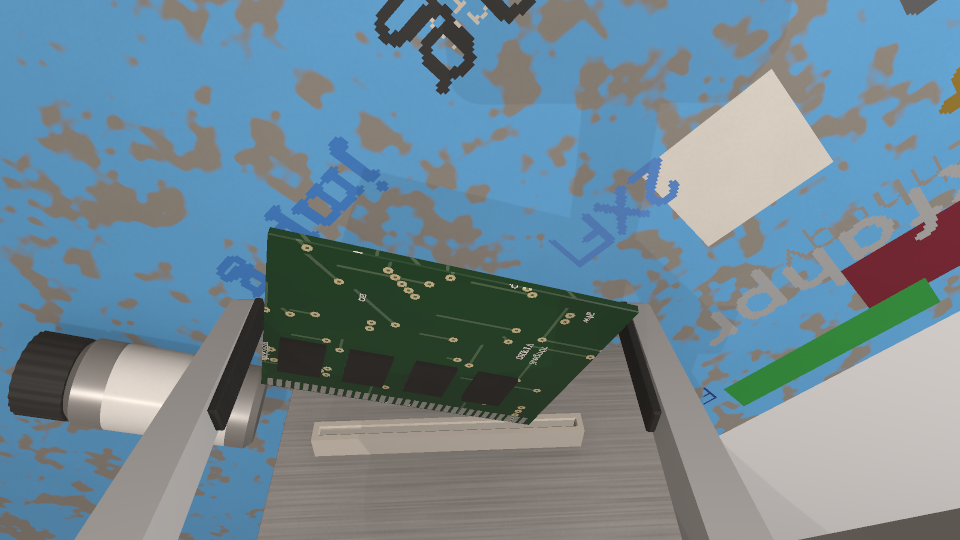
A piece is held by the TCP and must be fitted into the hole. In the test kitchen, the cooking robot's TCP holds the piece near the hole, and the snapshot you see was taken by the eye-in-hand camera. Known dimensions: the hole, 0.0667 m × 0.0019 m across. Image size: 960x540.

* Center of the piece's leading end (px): (402, 402)
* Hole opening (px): (449, 426)
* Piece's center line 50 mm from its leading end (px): (458, 290)
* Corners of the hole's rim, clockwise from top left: (324, 427), (571, 419), (572, 425), (323, 433)
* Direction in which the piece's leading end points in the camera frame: [-0.31, 0.58, 0.76]
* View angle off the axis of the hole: 36°
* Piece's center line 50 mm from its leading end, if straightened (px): (387, 237)
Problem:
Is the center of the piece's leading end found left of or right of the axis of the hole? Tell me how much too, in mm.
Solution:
Left, 11.6 mm
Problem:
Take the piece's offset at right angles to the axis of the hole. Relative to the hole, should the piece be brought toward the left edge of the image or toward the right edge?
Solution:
It should be brought toward the right edge.
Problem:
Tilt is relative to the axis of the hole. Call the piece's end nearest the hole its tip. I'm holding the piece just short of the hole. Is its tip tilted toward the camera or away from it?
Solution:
Away from the camera.
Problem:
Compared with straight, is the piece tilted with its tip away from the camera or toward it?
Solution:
It's tilted with its tip away from the camera.
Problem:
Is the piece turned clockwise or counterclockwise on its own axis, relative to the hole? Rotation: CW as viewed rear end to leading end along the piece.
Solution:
Clockwise
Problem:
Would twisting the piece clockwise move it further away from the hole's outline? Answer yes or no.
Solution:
Yes
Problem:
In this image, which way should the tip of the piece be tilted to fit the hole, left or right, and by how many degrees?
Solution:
Right, 15 degrees
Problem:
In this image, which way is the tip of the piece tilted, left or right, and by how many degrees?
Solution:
Left, 15 degrees
